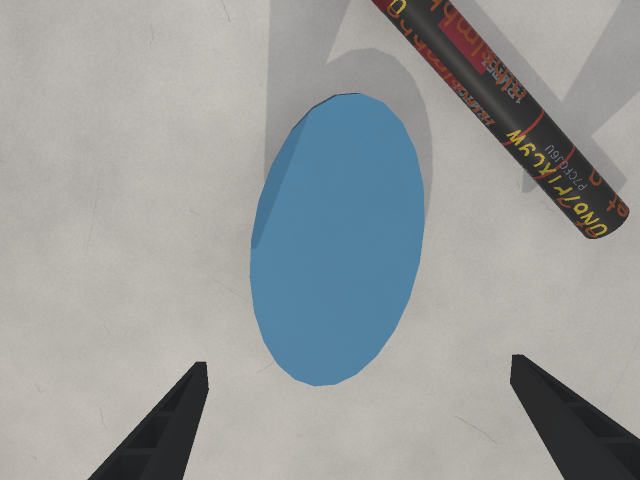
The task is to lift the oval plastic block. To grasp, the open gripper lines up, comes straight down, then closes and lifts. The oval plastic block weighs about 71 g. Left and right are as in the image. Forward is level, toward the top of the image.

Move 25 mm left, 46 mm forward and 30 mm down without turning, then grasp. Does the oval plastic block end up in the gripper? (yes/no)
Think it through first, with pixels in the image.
Open fingertips: (130, 177) and (401, 171)
Their height above the table: 29 mm
Way in: clear.
Between the pads: nothing. They close 10 mm short of it.
Answer: no

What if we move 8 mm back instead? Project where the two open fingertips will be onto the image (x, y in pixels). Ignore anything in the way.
(208, 404) and (506, 397)

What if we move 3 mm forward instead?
(206, 364) and (512, 357)
